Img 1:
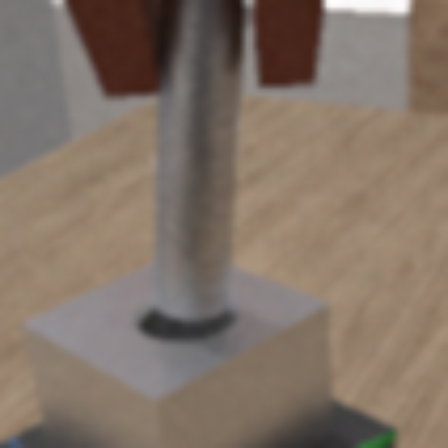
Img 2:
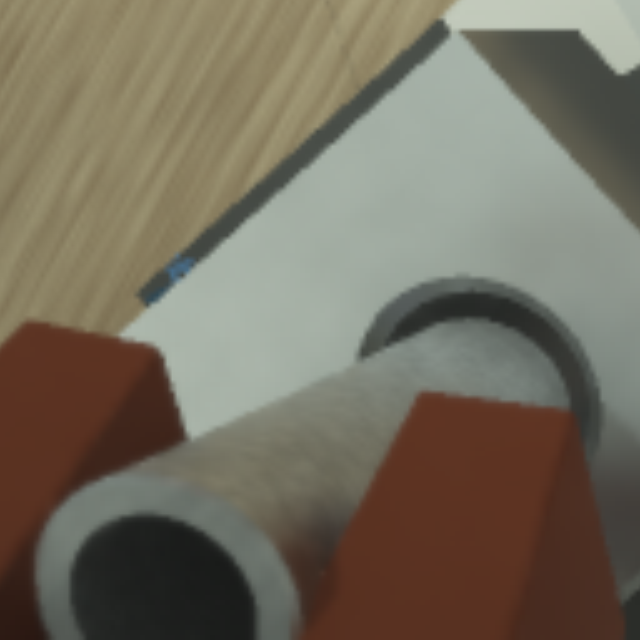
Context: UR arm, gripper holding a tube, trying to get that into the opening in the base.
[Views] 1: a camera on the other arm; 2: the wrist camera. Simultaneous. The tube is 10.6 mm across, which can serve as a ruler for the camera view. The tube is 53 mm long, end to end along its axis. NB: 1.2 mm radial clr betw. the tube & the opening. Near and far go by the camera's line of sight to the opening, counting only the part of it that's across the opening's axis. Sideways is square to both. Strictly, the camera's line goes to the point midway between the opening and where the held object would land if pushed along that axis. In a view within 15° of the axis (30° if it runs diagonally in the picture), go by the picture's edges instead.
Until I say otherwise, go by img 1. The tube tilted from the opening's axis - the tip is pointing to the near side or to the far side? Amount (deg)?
1 degree to the far side
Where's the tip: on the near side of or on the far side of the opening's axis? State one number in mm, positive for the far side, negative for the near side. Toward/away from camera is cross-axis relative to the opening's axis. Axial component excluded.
-0.1
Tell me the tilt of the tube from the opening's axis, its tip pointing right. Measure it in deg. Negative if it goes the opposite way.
-7
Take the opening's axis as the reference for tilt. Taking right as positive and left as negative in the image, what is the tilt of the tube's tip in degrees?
-7°
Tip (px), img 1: (190,301)
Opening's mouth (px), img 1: (185,314)
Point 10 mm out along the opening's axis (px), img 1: (178,249)
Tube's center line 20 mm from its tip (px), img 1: (196,166)
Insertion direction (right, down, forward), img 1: [0.07, 0.87, 0.49]
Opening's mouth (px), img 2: (475,399)
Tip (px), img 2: (478,406)
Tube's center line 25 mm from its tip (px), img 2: (359,483)
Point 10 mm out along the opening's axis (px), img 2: (411,423)
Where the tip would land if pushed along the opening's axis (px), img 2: (490,402)
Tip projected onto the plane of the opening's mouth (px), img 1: (192,313)
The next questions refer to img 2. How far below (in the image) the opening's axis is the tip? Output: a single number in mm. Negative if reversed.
0.4
